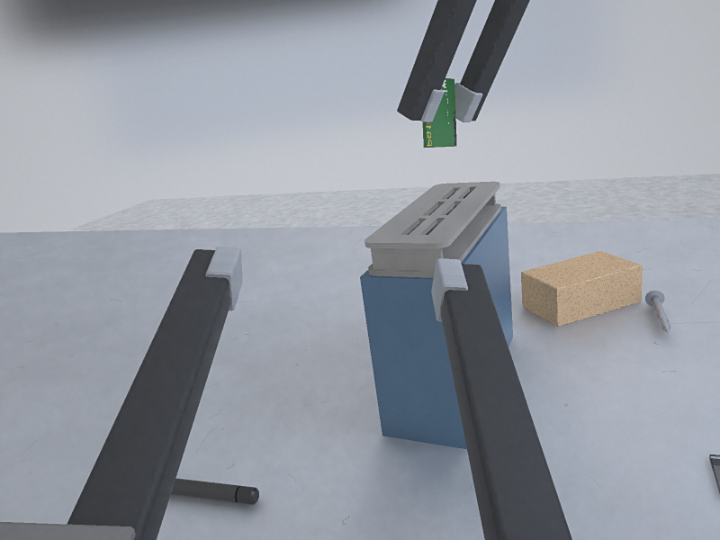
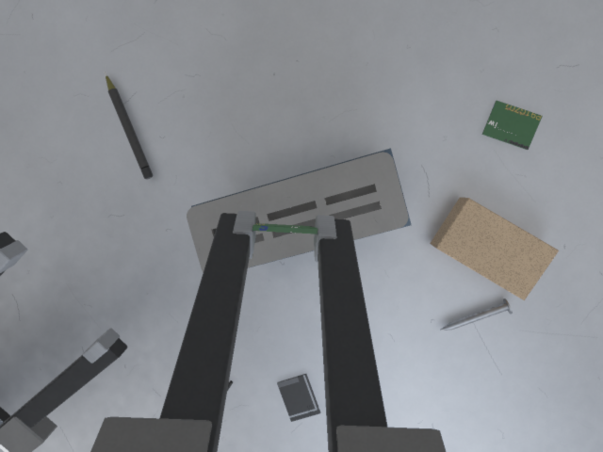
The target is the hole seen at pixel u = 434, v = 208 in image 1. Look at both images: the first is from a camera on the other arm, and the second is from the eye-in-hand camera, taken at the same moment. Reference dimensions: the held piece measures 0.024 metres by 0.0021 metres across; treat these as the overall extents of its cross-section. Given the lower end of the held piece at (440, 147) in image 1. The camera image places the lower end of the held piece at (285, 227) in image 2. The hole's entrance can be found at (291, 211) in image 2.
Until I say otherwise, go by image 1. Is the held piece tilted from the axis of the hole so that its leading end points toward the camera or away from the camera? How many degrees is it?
Toward, 10 degrees
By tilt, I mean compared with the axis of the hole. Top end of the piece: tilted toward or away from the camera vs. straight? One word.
away
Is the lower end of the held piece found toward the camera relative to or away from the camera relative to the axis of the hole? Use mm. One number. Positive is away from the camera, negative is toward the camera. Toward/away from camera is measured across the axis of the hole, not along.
-1.7
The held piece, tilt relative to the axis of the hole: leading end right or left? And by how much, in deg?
Left, 3 degrees
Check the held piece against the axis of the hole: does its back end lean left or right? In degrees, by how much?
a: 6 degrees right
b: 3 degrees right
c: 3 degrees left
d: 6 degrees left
b
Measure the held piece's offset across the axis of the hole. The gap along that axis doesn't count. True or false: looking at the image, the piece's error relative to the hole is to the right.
True
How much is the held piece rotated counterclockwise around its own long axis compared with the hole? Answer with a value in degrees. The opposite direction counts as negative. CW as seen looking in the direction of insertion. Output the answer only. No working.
-19
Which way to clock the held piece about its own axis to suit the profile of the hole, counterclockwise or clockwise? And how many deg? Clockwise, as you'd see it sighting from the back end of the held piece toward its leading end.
Counterclockwise, 19 degrees
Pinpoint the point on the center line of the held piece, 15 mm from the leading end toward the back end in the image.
(439, 114)
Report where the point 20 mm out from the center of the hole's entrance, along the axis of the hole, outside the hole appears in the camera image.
(430, 168)
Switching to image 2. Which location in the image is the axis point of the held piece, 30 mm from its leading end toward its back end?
(285, 229)
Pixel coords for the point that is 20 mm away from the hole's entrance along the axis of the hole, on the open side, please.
(285, 213)
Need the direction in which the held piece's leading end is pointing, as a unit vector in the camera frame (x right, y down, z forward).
[-0.04, -0.03, 1.00]
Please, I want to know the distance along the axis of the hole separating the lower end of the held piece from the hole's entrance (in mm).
30.1 mm
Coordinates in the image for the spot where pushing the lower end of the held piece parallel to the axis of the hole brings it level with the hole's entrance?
(295, 222)
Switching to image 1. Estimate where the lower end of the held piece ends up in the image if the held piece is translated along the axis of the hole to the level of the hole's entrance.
(445, 207)
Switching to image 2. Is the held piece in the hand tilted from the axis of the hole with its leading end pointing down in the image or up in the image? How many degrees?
Down, 3 degrees
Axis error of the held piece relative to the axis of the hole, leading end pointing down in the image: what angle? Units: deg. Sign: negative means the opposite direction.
3
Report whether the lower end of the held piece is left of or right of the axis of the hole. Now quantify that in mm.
Right, 1.8 mm
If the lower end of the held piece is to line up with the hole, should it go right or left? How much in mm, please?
Left, 1.8 mm
